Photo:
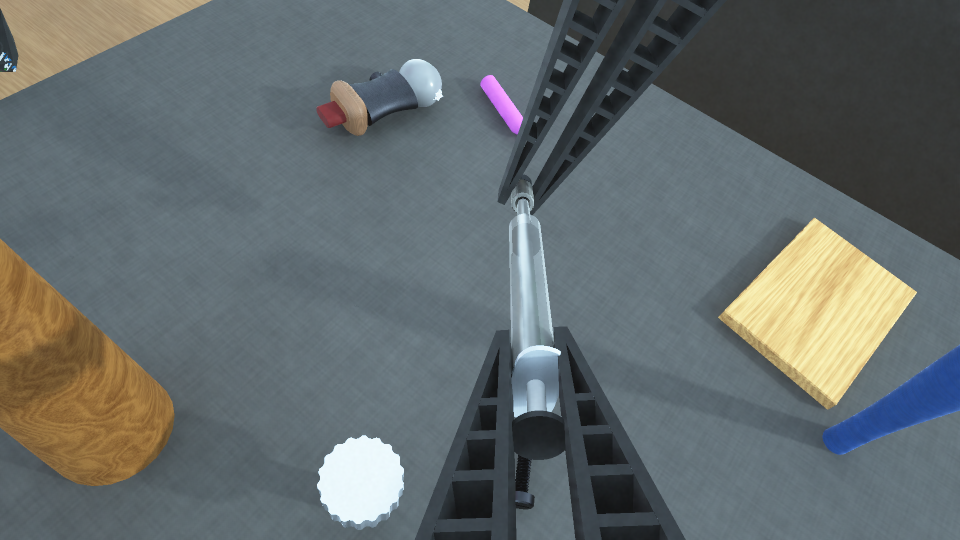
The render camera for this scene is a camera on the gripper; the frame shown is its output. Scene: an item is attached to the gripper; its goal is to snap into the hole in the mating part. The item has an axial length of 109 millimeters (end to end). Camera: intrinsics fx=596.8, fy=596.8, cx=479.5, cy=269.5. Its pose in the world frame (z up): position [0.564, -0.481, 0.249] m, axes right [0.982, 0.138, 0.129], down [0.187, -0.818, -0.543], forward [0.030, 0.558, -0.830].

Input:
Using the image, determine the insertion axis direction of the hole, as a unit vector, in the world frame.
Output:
[-0.01, 0.86, -0.50]
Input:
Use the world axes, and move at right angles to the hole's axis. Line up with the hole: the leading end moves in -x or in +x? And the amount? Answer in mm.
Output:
+x, 0.9 mm
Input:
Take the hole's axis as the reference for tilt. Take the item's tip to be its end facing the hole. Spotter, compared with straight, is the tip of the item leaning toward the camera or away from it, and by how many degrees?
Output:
Toward the camera, 5.7°
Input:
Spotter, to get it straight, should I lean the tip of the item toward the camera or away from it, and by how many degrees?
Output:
Away from the camera, 5.7°
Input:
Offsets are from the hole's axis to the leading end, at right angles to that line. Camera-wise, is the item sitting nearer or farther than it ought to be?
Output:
nearer
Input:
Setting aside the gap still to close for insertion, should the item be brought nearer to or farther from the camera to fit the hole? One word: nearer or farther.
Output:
farther
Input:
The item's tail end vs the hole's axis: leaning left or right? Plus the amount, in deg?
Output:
0.0°
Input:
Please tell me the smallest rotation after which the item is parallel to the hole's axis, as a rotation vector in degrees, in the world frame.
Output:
[-5, -1, -1]
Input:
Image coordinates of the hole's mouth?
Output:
(522,203)
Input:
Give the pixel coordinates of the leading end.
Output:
(523,203)
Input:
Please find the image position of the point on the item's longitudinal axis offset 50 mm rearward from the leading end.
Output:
(528,279)
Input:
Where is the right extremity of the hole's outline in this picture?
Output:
(530,203)
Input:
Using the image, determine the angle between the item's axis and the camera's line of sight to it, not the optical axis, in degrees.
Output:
25.2°
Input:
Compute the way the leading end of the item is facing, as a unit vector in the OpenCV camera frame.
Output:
[0.03, -0.52, 0.85]
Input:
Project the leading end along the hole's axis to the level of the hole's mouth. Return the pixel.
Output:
(522,194)
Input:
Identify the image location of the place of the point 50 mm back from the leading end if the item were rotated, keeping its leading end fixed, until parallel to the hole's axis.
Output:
(527,263)
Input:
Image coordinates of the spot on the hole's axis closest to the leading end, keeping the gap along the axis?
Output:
(523,213)
